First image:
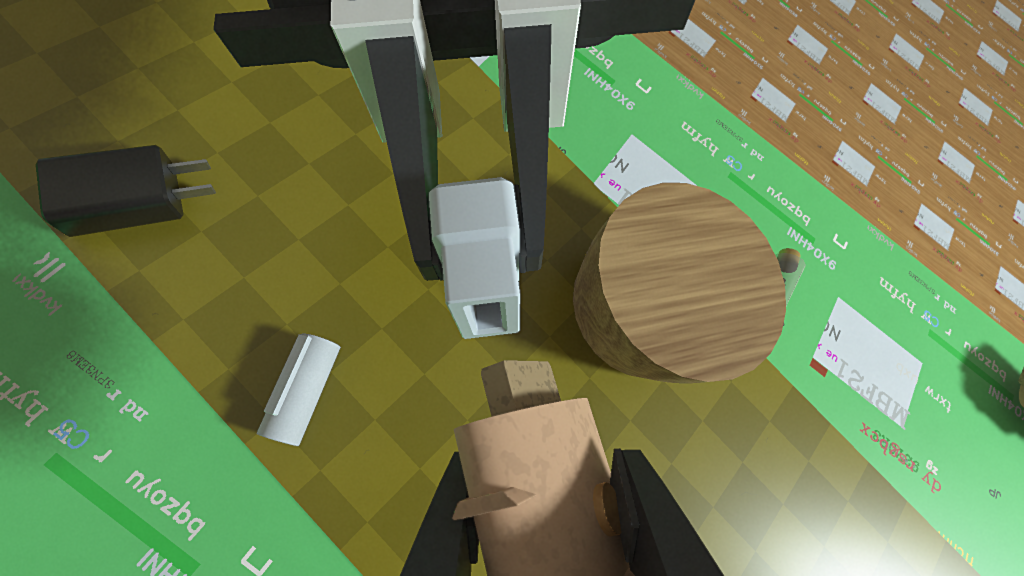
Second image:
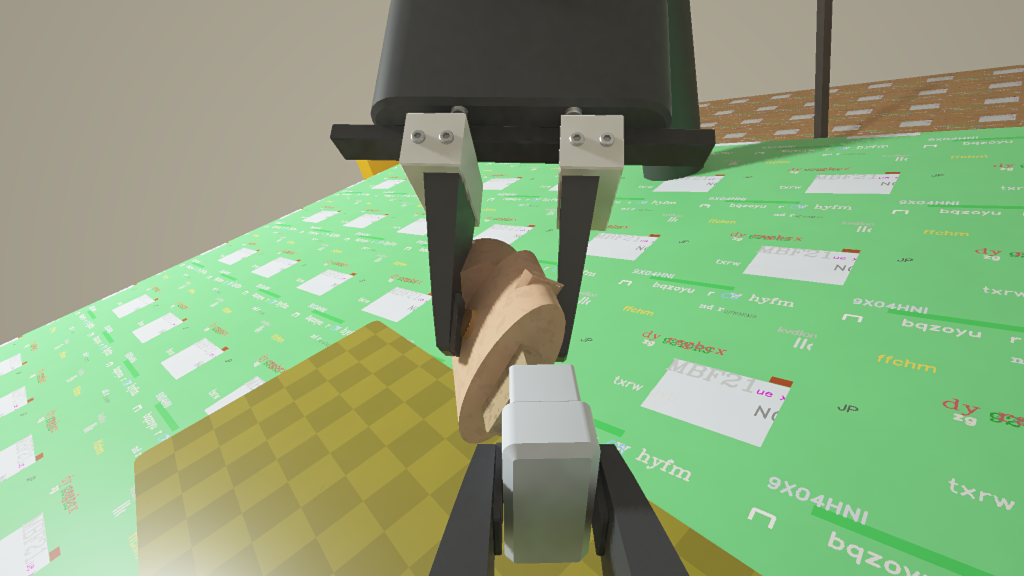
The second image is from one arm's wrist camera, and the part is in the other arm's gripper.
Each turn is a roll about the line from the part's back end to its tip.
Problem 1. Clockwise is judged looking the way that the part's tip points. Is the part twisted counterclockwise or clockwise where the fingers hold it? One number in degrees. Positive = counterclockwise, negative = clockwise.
28
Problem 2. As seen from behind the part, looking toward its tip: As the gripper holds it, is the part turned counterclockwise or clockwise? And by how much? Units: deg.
28 deg counterclockwise
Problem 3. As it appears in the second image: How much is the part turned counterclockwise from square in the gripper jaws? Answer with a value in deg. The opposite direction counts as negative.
-28
